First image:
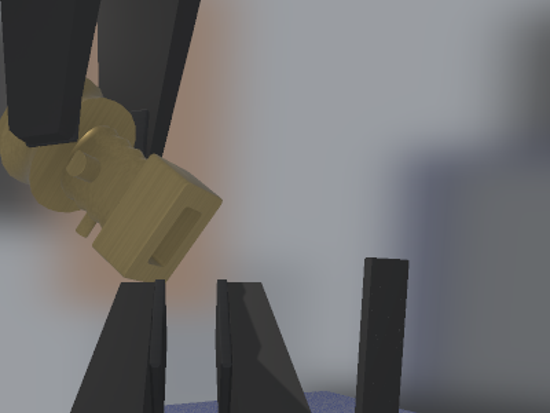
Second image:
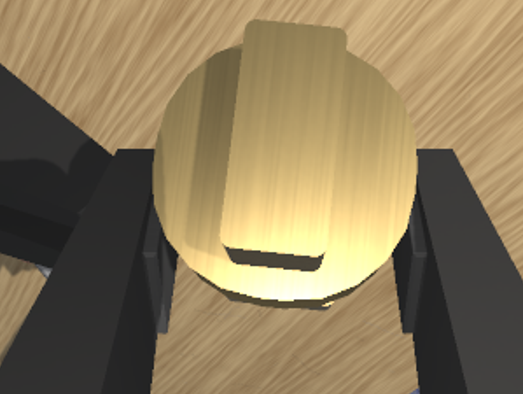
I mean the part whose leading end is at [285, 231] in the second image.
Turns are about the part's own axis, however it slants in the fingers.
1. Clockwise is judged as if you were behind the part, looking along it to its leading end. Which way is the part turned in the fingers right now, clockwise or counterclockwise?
clockwise
